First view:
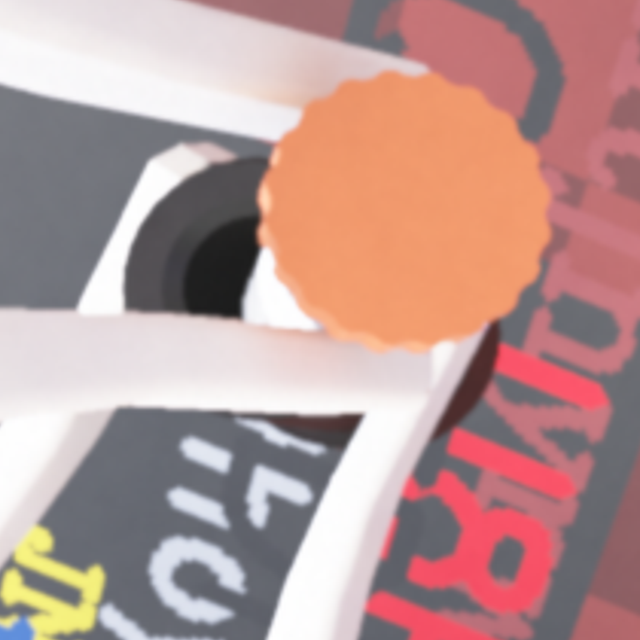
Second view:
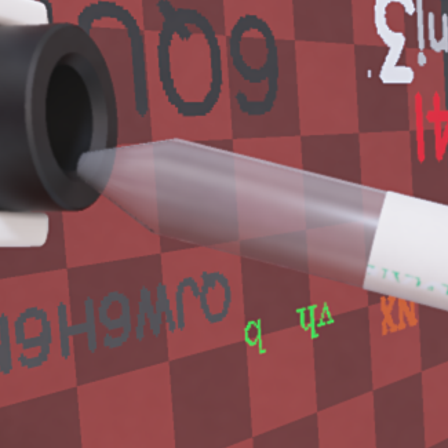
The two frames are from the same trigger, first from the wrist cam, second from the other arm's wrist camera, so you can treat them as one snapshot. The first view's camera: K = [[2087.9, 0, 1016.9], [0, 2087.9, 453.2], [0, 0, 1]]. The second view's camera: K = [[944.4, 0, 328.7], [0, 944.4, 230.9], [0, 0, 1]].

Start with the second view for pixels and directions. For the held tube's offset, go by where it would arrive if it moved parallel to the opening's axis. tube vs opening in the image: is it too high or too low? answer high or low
low

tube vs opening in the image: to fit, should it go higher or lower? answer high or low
high

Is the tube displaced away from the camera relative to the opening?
No

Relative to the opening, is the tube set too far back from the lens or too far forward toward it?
Too far forward toward the lens, 1 mm.

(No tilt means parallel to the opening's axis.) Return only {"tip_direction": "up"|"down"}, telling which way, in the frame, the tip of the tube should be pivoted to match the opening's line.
{"tip_direction": "down"}

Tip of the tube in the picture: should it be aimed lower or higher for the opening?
lower

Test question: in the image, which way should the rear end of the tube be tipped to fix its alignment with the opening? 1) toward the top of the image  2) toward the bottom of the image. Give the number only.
1

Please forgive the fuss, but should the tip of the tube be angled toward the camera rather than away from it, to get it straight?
No

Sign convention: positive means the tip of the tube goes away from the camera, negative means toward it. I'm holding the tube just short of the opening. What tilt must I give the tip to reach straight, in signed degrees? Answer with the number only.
7

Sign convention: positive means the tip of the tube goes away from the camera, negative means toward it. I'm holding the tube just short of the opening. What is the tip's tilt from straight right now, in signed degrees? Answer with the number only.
-7
